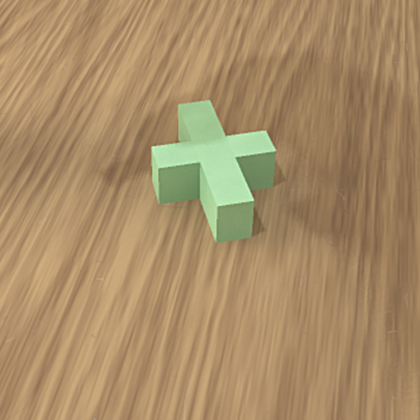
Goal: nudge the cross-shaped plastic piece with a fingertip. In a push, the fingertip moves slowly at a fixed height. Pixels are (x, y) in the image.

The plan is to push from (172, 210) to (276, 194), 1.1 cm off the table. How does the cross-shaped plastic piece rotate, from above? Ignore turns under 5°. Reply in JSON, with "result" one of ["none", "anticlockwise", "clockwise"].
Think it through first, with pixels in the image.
In the image, it goes mostly right.
The center of mass is at (212, 167).
The push's line passes below the center of mass.
Pushing right, below the center of mass, turns it counterclockwise.
Answer: {"result": "anticlockwise"}
